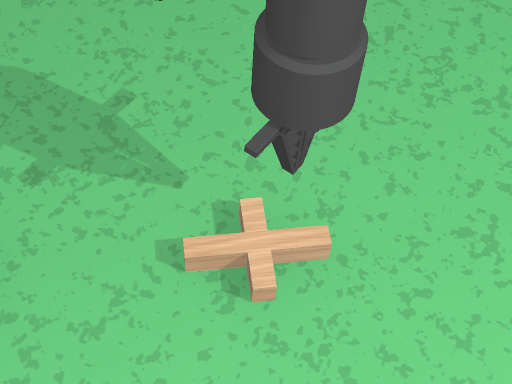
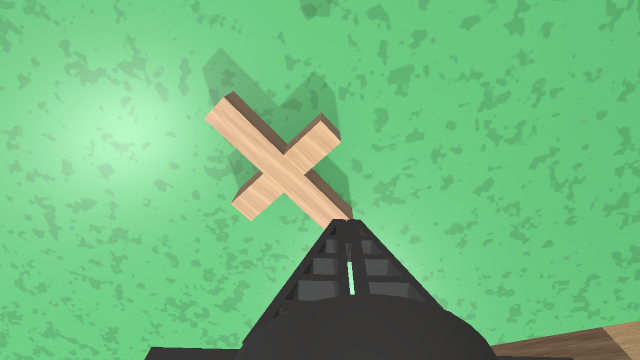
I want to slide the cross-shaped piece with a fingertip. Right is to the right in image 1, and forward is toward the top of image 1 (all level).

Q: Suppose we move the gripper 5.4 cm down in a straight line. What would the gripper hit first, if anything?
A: Nothing
